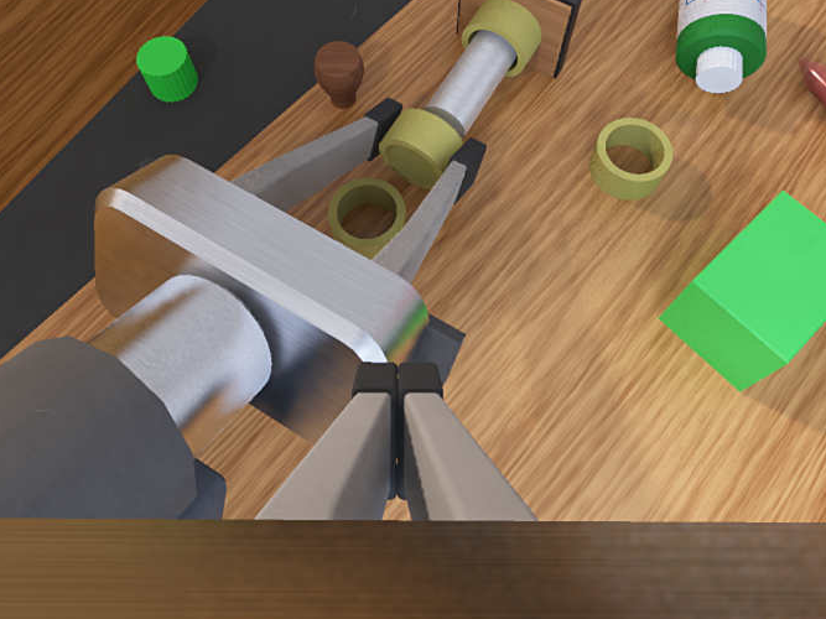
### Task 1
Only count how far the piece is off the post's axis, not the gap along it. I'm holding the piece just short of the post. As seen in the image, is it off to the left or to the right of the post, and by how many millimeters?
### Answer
To the left, 2 mm

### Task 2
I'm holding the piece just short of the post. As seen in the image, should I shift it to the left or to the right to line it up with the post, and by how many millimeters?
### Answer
To the right, 2 mm
